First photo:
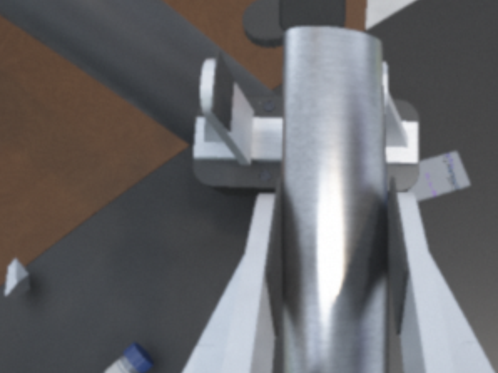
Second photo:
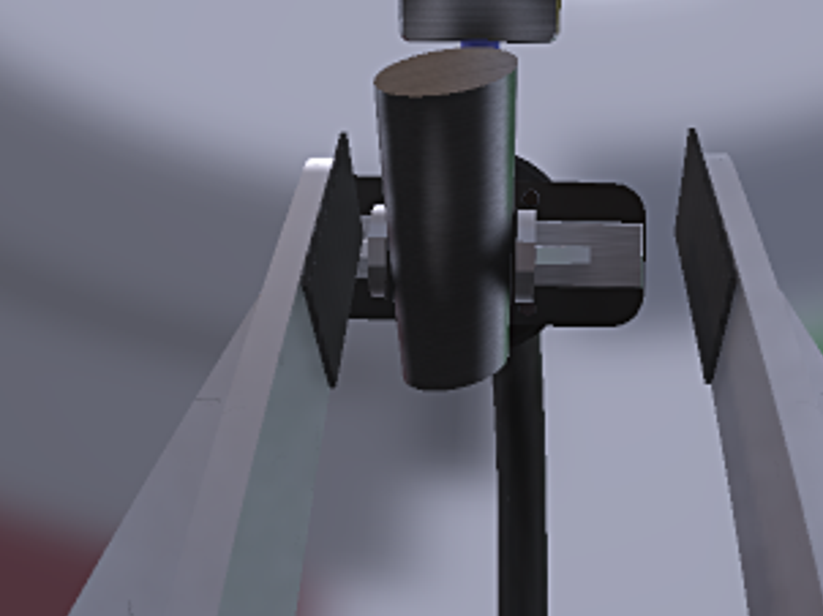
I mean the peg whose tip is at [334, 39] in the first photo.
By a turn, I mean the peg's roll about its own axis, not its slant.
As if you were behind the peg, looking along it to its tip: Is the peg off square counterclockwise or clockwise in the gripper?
Clockwise
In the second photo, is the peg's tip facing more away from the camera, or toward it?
Toward
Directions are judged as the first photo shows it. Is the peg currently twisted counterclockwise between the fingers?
No
